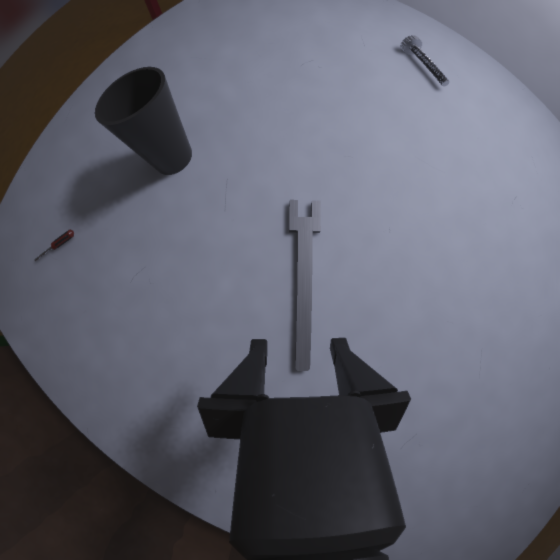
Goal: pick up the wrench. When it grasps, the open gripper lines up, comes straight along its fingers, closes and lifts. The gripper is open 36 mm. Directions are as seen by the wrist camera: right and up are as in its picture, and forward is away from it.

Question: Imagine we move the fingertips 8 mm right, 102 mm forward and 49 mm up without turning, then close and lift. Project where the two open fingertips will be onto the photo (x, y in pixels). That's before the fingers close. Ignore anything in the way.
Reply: (281, 267) and (319, 266)

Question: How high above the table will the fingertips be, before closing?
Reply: 6 mm

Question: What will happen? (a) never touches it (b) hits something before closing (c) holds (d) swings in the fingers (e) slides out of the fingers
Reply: c

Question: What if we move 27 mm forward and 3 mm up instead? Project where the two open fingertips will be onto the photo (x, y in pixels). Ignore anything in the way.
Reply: (269, 330) and (322, 329)

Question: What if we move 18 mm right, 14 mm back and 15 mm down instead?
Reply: (300, 378) and (365, 374)

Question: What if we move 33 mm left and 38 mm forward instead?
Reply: (224, 331) and (274, 331)

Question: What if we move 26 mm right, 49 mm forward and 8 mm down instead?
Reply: (304, 339) and (350, 337)
